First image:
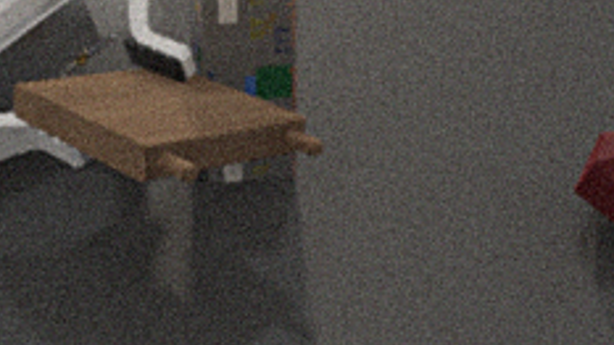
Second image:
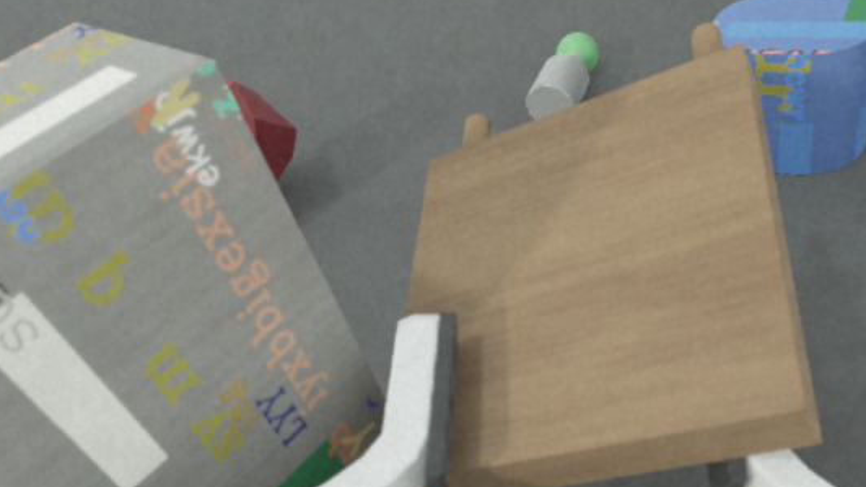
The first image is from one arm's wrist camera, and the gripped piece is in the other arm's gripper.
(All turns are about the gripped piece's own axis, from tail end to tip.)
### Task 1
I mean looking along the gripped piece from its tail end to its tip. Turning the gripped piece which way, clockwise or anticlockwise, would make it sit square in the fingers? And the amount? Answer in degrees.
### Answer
clockwise, 29.9 degrees
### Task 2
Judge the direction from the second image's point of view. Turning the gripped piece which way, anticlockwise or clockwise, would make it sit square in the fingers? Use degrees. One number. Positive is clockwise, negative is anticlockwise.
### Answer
+29.9
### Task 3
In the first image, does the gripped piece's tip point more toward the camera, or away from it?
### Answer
toward
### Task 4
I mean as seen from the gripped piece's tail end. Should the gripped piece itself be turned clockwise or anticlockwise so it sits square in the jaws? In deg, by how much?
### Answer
clockwise, 29.9 degrees
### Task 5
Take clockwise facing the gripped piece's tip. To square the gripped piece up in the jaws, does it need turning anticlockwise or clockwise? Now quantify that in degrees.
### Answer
anticlockwise, 29.9 degrees
